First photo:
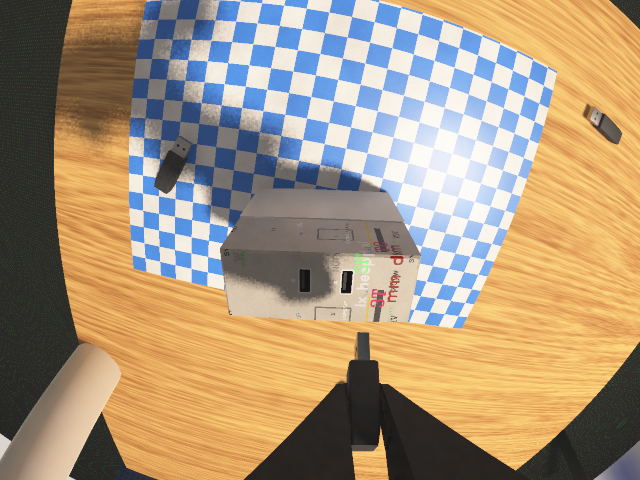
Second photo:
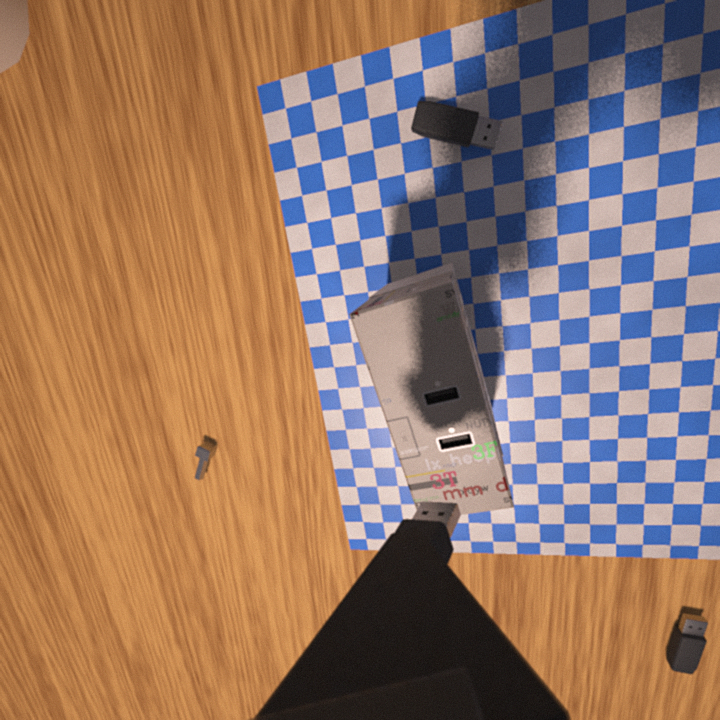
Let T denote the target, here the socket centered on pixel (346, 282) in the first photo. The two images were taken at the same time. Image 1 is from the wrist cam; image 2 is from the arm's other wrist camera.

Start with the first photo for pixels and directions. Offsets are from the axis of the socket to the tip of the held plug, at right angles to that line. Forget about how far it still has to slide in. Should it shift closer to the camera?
Yes
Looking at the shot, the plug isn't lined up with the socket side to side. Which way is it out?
Right
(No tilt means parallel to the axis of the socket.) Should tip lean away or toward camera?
away
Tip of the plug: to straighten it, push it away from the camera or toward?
Away
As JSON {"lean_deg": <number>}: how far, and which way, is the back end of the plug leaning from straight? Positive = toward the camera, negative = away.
{"lean_deg": -17}
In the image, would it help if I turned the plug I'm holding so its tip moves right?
No
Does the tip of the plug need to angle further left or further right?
Further left
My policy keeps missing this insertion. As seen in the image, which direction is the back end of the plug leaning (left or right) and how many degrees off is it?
Left, 4 degrees
